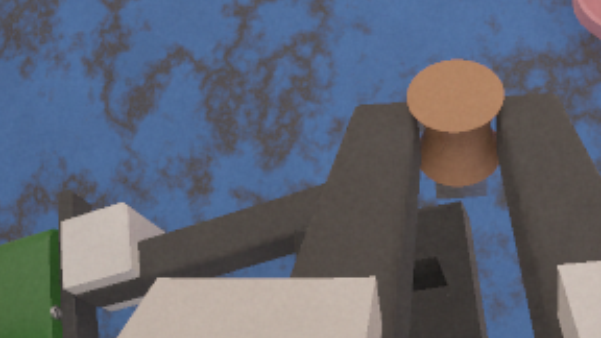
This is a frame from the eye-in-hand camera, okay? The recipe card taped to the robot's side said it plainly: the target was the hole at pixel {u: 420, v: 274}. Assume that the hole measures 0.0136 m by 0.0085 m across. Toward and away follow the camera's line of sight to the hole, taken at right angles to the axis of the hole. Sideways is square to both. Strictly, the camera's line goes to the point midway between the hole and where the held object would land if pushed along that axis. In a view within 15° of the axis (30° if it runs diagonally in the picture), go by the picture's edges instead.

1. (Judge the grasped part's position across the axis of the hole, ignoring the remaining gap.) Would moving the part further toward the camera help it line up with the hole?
Yes
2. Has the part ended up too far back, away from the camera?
Yes
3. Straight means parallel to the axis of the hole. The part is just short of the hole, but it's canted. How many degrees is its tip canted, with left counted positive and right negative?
+10.9°
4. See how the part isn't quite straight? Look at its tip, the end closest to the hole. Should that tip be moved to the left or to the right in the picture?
Right
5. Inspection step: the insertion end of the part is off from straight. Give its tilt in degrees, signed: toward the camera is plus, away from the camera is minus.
2.9°
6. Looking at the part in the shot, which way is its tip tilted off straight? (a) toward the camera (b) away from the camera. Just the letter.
a
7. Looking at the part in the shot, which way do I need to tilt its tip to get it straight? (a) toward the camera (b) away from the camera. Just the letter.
b
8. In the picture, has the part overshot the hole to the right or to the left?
It has overshot to the right.
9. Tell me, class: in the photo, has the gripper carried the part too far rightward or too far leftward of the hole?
It has carried it too far rightward.
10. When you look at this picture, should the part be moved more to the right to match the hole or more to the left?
left
